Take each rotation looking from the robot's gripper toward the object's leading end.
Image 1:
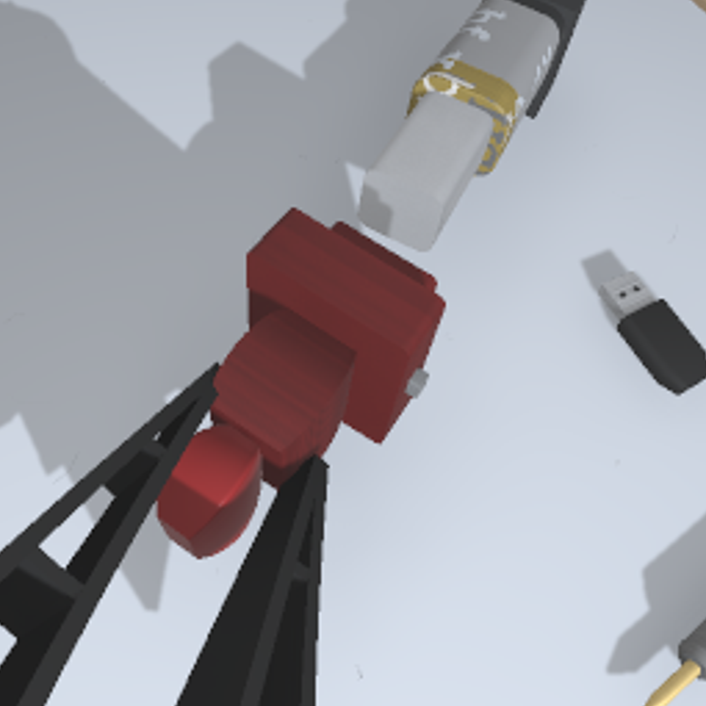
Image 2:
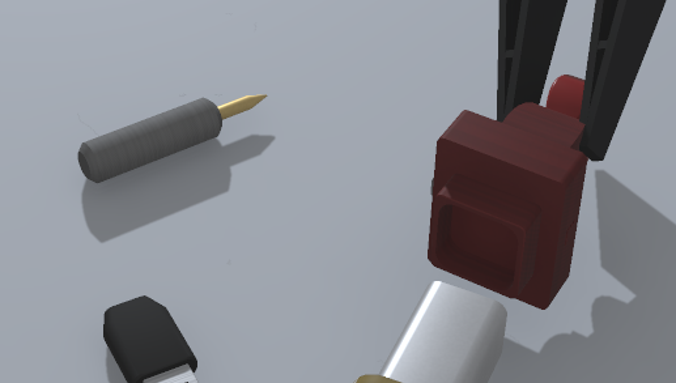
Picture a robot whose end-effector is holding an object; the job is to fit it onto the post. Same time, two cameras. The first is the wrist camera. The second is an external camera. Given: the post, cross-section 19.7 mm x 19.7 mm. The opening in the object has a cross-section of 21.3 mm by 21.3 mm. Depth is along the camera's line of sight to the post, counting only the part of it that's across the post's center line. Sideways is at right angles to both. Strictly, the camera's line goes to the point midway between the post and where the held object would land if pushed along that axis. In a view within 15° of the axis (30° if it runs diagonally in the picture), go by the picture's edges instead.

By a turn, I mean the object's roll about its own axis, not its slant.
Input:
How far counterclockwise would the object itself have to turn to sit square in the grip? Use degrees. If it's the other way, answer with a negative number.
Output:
-27
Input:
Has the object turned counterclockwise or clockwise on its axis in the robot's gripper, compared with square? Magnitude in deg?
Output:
27° counterclockwise
